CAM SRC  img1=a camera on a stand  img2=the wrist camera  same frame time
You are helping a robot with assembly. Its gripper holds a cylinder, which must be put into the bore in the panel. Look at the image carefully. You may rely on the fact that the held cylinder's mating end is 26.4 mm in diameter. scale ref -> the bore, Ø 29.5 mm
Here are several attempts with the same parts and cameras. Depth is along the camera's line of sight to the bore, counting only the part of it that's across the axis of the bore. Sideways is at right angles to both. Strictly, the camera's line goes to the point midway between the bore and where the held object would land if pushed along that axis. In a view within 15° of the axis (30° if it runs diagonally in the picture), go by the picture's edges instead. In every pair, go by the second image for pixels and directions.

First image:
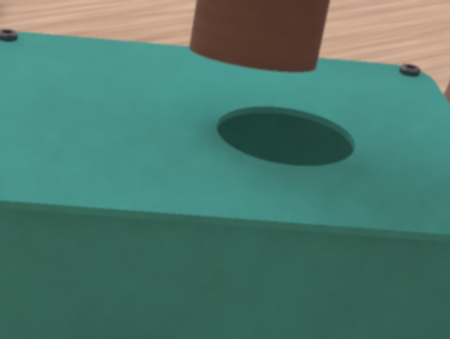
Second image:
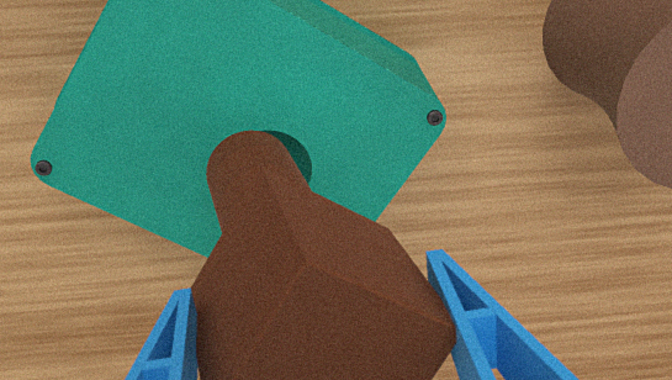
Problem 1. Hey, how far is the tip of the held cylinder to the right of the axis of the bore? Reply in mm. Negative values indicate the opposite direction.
-5.5
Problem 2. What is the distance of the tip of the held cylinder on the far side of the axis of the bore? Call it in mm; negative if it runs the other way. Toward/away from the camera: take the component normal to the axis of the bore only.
-8.1
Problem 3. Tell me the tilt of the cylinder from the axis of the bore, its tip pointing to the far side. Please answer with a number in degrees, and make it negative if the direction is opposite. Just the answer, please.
+6.9
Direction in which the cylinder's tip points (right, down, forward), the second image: [-0.22, -0.35, 0.91]

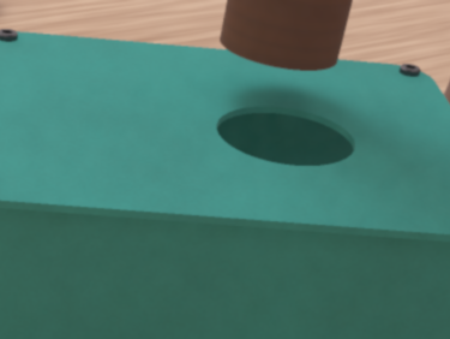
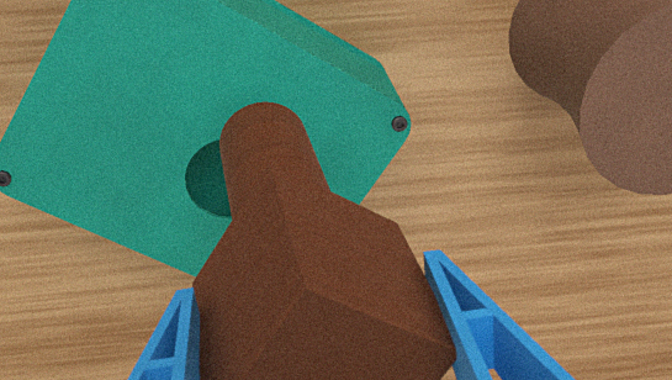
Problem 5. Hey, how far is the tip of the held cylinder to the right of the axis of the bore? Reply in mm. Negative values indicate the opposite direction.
+11.0
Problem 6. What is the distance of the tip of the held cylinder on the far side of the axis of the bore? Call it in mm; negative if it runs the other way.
-17.3
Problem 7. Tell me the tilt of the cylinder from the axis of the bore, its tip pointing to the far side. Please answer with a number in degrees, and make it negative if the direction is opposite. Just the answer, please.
+0.1
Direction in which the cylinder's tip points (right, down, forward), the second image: [-0.17, -0.46, 0.87]

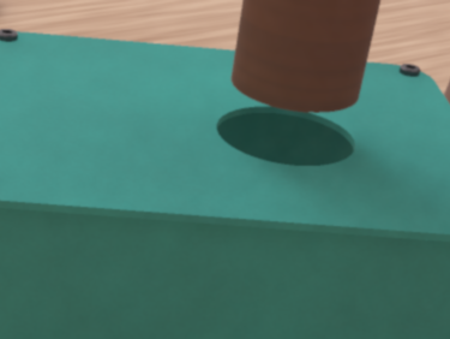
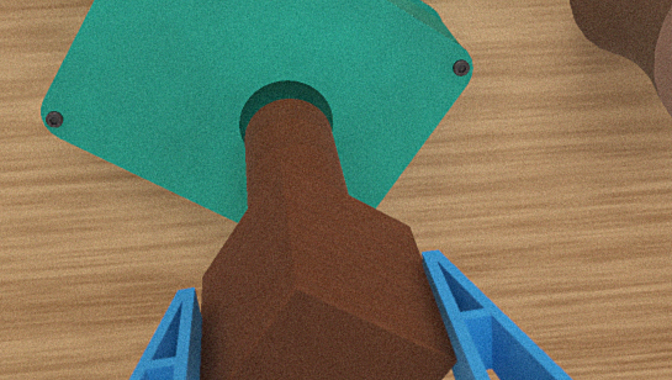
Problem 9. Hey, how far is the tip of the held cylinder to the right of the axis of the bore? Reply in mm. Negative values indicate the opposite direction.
0.0
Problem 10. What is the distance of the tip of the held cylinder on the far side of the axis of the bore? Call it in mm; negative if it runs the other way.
0.0
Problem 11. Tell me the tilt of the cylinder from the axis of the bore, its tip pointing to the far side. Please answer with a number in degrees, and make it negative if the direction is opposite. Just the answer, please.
0.0
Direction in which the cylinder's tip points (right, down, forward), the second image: [-0.09, -0.47, 0.88]

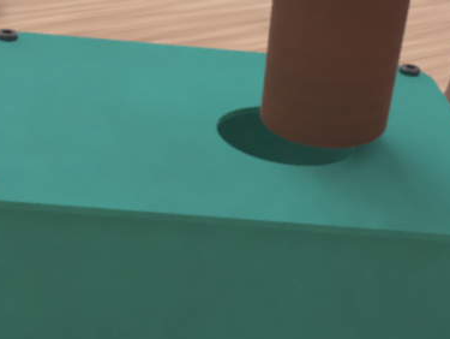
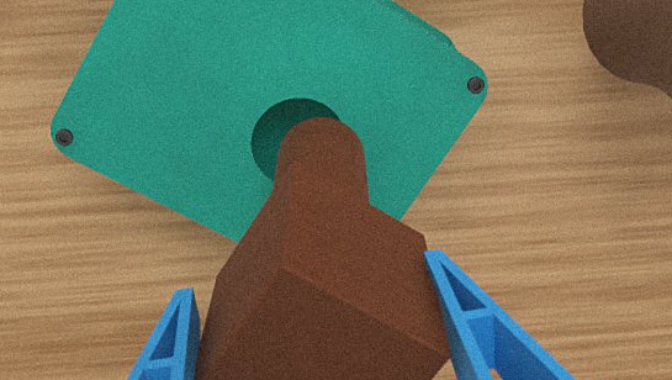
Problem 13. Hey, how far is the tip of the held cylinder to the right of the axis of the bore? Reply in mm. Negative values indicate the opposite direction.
+5.8
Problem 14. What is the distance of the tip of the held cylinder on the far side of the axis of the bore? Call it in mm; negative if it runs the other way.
+4.5
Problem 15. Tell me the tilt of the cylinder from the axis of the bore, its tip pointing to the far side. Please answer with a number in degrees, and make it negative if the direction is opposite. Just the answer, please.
0.0
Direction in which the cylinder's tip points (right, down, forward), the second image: [0.02, -0.40, 0.92]

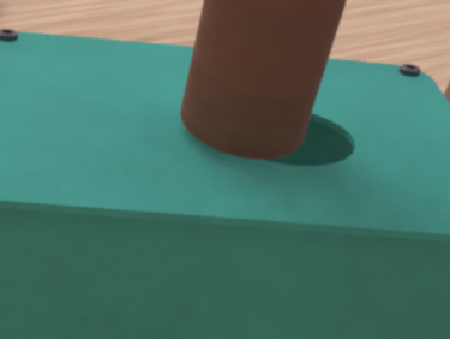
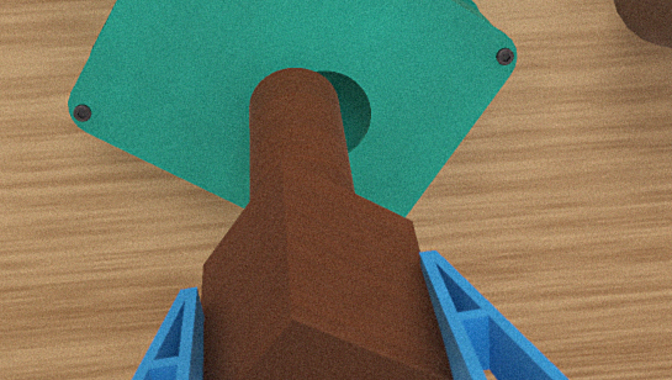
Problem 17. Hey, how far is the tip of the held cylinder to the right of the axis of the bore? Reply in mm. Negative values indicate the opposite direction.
-7.6
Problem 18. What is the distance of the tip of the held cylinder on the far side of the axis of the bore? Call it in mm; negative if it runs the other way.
-6.1
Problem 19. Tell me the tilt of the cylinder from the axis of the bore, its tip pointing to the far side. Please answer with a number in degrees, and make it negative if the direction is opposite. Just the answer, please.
-8.5
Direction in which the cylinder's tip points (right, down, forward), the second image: [-0.06, -0.59, 0.81]

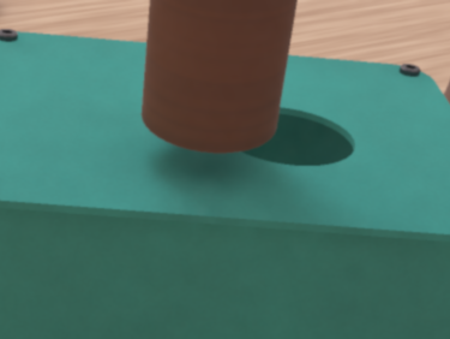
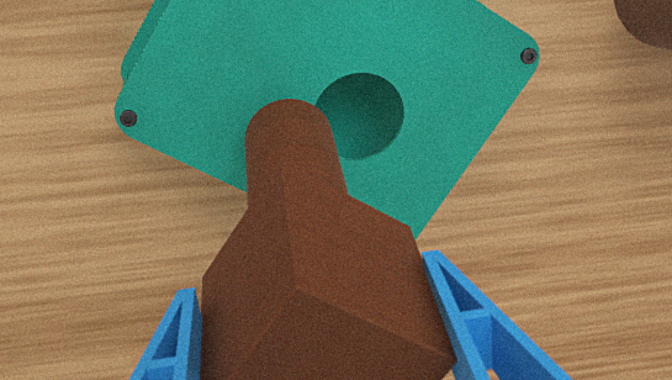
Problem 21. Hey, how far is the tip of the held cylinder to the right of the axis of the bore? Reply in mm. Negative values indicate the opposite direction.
-22.2
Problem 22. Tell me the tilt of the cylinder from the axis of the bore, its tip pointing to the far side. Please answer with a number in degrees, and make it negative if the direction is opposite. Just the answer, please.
-1.2
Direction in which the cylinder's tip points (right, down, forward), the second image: [-0.09, -0.47, 0.88]
